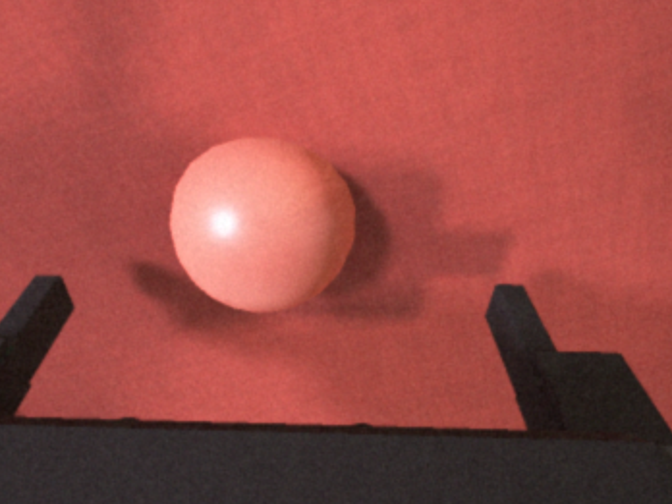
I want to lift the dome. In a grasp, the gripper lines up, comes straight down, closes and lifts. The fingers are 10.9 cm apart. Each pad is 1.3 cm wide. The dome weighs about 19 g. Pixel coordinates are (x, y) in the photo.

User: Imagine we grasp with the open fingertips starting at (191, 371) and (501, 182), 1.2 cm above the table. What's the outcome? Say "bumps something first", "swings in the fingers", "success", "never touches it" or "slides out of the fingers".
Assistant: slides out of the fingers
